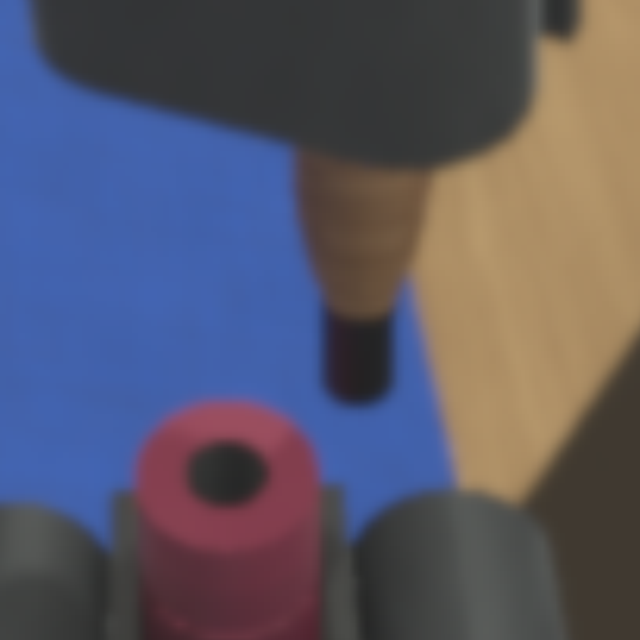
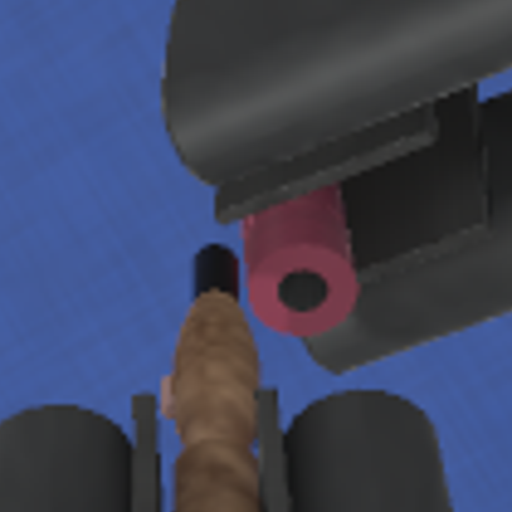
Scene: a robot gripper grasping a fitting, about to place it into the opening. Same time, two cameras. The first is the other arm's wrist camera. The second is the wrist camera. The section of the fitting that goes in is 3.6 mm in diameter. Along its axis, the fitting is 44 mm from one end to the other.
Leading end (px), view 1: (356, 381)
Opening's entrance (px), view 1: (226, 473)
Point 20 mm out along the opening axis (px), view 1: (215, 151)
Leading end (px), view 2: (215, 262)
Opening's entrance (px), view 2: (302, 290)
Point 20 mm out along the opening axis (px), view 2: (328, 474)
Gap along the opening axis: 1 mm
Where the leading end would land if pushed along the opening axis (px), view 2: (214, 255)
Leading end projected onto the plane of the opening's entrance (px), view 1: (356, 395)
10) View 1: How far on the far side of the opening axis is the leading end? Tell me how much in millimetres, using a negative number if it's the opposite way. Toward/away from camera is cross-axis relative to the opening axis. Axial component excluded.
5
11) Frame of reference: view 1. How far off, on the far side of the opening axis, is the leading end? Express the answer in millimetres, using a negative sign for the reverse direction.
5
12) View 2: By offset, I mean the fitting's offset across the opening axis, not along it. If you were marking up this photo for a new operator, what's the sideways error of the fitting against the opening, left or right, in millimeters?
Left, 7 mm
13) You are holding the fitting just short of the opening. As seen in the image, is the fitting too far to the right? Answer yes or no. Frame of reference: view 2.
No
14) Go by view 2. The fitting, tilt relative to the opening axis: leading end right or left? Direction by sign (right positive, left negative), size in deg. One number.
2
